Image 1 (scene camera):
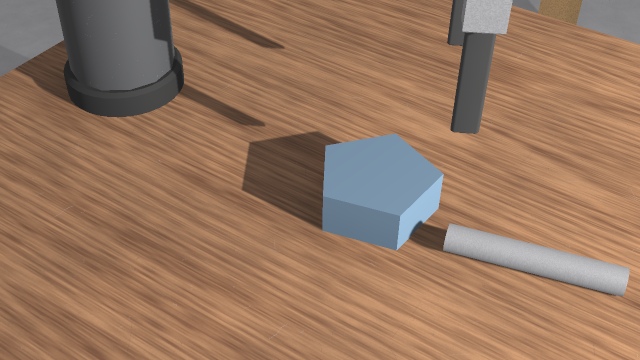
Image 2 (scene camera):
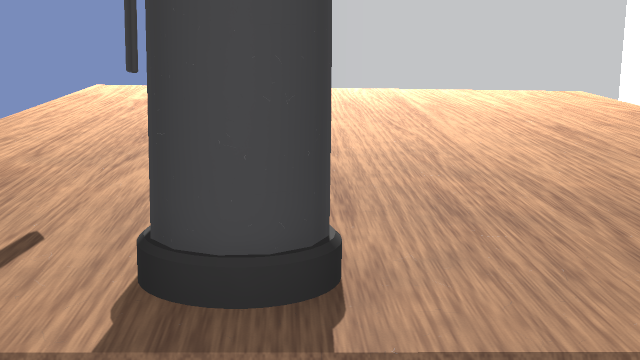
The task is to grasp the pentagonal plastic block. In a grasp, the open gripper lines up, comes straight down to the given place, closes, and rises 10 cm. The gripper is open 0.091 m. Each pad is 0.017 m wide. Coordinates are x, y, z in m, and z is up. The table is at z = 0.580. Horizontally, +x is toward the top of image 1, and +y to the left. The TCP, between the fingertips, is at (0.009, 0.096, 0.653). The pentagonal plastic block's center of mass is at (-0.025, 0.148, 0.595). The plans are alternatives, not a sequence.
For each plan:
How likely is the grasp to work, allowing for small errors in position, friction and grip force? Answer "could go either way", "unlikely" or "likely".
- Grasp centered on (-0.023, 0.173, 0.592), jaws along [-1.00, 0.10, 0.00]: likely
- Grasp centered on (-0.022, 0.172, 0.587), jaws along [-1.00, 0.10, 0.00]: likely
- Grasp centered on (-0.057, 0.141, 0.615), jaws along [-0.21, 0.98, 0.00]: unlikely
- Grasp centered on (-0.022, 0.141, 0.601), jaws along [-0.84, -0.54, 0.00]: likely
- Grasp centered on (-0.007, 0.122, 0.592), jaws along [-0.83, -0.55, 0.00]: likely
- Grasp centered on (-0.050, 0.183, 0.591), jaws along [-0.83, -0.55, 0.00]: unlikely
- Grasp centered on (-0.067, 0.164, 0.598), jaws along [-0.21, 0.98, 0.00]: unlikely
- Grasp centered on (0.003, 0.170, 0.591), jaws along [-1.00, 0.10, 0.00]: unlikely
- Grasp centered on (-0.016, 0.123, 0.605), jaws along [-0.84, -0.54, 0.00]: likely
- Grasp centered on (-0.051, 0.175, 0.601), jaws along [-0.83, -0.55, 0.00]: unlikely
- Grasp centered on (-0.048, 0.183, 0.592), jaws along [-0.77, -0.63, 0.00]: unlikely
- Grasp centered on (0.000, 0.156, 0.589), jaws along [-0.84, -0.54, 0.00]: unlikely
